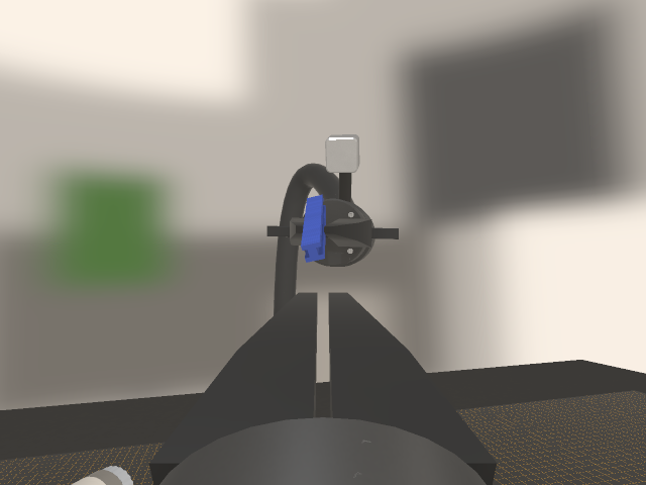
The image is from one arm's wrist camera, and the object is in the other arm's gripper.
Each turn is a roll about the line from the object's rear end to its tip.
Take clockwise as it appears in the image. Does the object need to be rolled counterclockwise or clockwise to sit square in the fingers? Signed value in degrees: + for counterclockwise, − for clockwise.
-11

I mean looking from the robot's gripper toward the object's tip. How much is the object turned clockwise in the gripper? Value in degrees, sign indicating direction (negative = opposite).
11

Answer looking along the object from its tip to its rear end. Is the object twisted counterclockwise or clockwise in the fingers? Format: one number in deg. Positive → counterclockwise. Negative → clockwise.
11

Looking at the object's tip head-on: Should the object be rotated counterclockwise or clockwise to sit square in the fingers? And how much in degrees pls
11° clockwise
